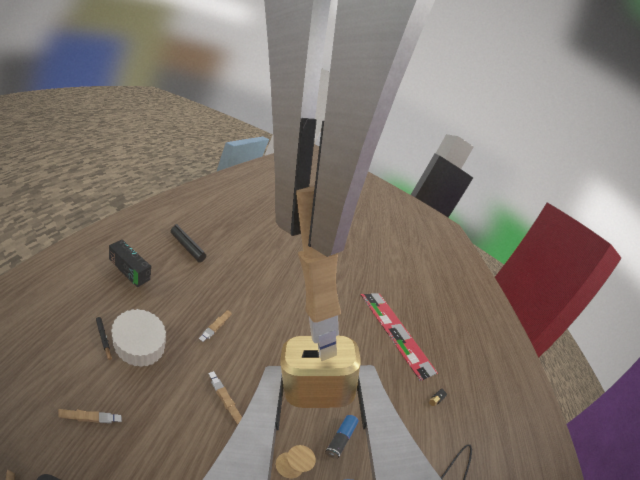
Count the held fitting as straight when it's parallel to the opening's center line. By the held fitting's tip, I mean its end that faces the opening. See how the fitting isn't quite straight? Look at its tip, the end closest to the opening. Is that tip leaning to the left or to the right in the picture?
Right
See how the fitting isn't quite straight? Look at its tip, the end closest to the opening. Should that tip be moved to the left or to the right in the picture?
Left
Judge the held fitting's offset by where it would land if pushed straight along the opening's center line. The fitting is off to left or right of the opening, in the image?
Right
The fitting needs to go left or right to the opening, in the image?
Left
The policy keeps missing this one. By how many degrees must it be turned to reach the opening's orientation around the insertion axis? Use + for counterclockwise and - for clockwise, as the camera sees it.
-23°
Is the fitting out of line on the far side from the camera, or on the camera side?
On the camera side, 4 mm.
